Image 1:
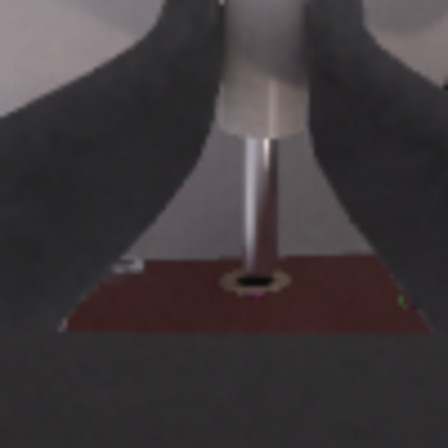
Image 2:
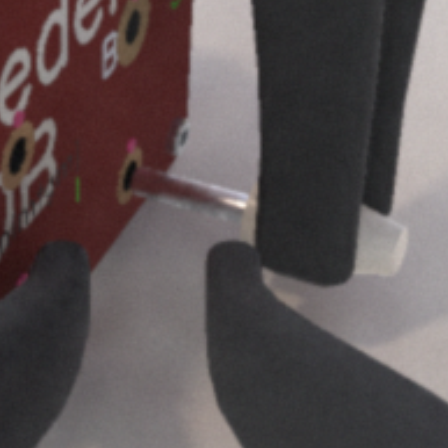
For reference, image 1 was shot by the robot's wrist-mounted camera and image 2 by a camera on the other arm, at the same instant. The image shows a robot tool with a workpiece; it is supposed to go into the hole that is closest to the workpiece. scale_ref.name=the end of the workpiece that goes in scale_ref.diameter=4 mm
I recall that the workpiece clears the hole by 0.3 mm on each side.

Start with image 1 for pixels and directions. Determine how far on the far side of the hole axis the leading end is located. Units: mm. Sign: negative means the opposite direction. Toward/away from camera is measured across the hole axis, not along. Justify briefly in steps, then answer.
Image 1: leading end at (260, 273), hole at (255, 281)
Image 2: leading end at (133, 179), hole at (129, 175)
Let g be the gap along the axis, d the offset away from image 1's camera, and s the offset to the right in image 1
s ≈ 0.6 mm
In image 1 it looks 0.9 mm out along the axis: 0.94 g + 0.34 d = 0.9
In image 2 it looks 0.3 mm across the axis (down is positive): 0.79 d + 0.61 s = 0.3
Solving: g = 1.0 mm, d = -0.1 mm
Answer: -0.1
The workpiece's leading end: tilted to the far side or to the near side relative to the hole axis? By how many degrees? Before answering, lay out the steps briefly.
If it were straight, the workpiece would be seen about 70° from end-on
It's seen about 68° from end-on
Its back end leans 70 - 68 = 2° to the near side, so its leading end points to the far side
Answer: 2° to the far side
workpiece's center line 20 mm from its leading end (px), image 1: (262, 108)
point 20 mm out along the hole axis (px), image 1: (250, 114)
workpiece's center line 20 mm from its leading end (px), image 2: (268, 215)
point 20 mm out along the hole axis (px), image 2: (265, 214)
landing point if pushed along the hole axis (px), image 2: (127, 177)
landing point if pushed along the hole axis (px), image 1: (260, 281)
